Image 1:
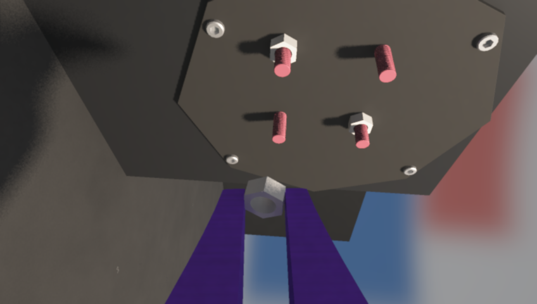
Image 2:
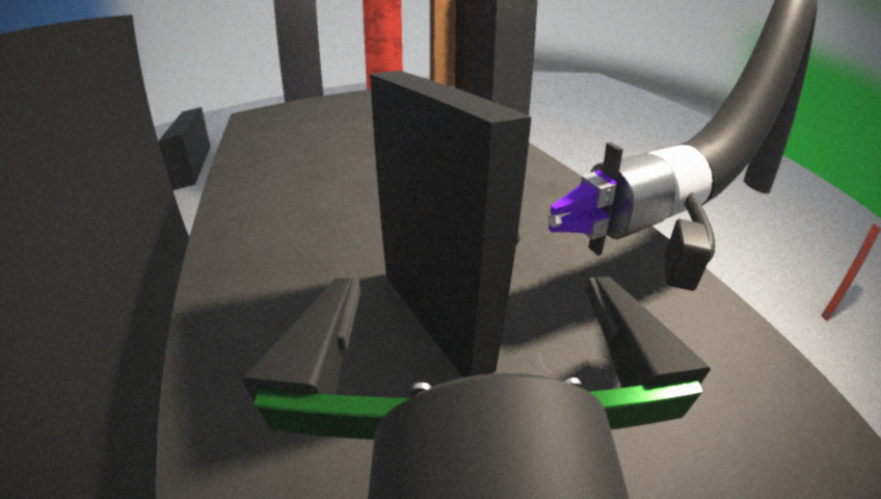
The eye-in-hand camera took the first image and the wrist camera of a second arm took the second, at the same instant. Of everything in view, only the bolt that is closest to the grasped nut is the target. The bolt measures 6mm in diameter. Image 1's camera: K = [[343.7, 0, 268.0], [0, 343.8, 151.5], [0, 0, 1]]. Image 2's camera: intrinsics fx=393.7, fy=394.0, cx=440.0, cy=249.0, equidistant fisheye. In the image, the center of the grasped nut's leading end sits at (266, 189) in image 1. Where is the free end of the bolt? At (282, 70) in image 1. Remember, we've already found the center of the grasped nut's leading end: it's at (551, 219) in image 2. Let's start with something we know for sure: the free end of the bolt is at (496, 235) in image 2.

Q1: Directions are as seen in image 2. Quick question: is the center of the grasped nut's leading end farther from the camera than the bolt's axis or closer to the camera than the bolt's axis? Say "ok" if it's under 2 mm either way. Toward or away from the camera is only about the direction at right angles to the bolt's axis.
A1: ok

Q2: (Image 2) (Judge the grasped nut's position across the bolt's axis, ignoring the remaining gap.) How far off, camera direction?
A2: 1 mm too close to the camera.

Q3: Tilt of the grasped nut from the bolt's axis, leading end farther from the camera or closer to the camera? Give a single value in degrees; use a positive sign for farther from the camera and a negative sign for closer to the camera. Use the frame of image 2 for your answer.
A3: 3

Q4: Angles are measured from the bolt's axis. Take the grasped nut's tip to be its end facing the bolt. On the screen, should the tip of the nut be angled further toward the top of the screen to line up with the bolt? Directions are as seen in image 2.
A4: No
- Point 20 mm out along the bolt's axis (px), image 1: (279, 111)
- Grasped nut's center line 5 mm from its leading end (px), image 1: (263, 205)
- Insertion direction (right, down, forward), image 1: [0.07, -0.80, 0.60]
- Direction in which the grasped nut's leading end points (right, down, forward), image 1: [0.18, -0.68, 0.71]
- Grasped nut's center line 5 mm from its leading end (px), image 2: (557, 219)
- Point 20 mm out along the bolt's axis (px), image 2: (519, 227)
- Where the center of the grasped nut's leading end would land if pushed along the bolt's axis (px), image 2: (499, 239)
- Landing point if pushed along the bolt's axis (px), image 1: (277, 64)

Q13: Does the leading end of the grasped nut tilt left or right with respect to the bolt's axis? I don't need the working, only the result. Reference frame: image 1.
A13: Right

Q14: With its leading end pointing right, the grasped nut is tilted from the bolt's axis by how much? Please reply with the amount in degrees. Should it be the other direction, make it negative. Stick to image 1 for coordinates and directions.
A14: 7
